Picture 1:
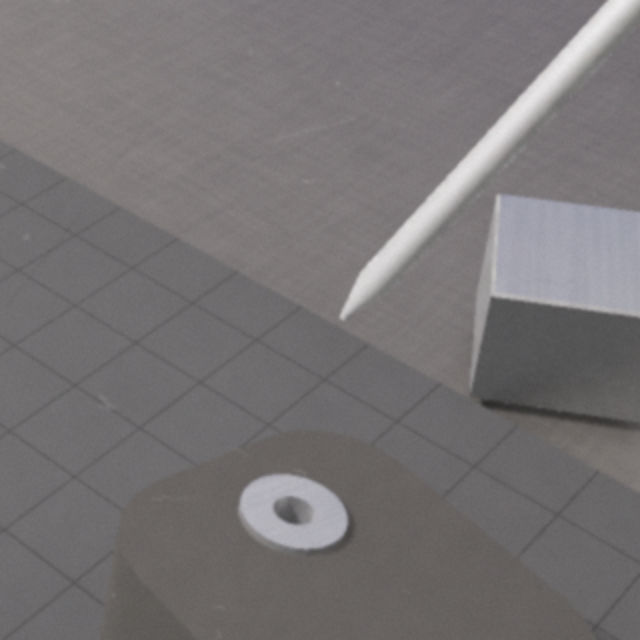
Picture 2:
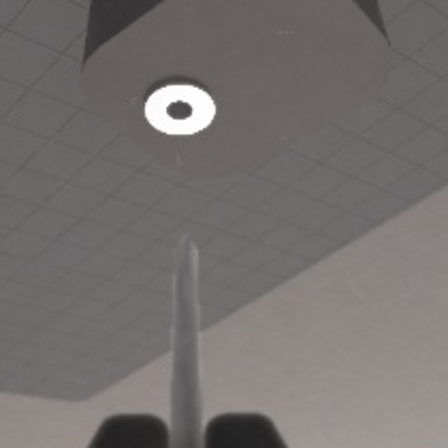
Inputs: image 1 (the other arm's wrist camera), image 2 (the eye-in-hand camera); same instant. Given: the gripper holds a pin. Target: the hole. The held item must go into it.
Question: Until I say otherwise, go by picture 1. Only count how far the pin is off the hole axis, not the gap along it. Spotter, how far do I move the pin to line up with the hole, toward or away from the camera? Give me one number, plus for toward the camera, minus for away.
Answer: -0.9 mm

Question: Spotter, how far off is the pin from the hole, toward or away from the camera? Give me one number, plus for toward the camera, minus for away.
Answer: +0.9 mm

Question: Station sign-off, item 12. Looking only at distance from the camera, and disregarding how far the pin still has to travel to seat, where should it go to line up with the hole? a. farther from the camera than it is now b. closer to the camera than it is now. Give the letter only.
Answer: a

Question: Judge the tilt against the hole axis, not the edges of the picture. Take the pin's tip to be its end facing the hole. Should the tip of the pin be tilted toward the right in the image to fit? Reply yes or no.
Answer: yes

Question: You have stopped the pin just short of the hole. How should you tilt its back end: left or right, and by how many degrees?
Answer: Left, 25°

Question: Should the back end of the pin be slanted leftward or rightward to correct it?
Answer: It should be slanted leftward.
